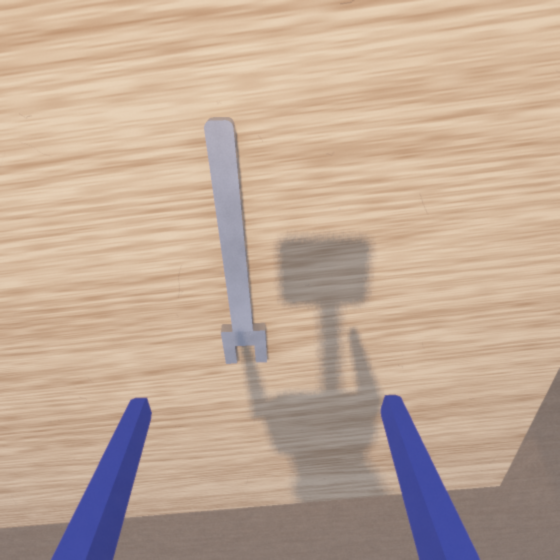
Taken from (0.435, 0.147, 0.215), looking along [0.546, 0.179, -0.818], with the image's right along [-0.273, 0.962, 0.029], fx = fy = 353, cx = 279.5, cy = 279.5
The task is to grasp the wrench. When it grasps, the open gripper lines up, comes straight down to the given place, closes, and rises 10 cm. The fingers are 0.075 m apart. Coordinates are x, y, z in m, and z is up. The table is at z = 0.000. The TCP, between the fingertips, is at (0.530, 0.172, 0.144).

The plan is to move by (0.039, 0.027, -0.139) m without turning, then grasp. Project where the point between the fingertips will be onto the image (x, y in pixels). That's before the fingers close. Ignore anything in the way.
(289, 275)

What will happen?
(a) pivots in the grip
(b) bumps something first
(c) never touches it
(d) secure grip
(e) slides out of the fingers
b

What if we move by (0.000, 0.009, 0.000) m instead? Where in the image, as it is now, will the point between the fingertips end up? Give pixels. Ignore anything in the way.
(294, 407)

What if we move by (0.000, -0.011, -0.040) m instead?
(241, 315)

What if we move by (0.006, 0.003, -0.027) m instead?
(270, 354)

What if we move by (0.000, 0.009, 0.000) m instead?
(294, 407)

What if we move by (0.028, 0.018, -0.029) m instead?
(290, 391)

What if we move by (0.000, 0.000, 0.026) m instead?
(267, 489)

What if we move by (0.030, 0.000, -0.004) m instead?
(247, 442)
